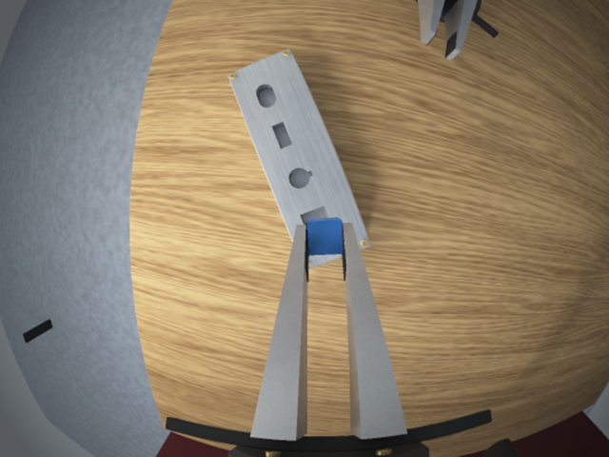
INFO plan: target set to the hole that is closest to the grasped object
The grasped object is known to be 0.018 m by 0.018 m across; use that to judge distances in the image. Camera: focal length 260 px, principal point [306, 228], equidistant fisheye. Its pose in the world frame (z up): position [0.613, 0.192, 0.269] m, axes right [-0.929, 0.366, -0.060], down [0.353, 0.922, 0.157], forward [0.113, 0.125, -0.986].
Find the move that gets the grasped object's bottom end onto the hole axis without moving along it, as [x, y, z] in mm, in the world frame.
[7.3, 1.6, 0.0]
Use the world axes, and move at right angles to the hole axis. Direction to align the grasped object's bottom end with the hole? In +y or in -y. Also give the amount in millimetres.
+y, 1.6 mm
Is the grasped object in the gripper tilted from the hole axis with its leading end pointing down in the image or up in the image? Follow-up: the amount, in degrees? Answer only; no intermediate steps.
down, 3°
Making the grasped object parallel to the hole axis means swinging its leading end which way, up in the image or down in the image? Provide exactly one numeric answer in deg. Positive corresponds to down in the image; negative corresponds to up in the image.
-3
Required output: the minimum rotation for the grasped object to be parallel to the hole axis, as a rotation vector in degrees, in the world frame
[-2, 3, 0]
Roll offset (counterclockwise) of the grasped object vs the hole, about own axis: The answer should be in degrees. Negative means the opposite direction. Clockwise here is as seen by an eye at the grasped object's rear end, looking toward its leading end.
-19
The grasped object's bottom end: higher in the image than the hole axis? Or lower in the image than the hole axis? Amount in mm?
higher, 4.2 mm
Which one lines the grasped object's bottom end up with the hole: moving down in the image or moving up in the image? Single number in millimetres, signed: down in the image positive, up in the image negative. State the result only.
+4.2
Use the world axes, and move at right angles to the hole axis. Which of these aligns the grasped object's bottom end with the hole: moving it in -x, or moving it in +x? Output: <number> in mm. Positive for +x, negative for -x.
+7.3
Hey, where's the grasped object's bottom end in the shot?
[323, 232]
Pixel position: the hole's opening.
[316, 222]
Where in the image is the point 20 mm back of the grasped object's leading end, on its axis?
[324, 236]
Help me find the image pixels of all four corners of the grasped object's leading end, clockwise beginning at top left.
[308, 218], [337, 217], [338, 246], [309, 247]
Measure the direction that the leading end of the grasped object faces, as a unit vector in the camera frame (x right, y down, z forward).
[0.03, -0.11, 0.99]
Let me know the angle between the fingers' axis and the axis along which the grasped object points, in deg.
42°
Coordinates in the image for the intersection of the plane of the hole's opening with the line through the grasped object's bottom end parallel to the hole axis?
[323, 217]
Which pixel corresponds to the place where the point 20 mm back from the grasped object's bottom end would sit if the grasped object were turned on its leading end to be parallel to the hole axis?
[323, 238]
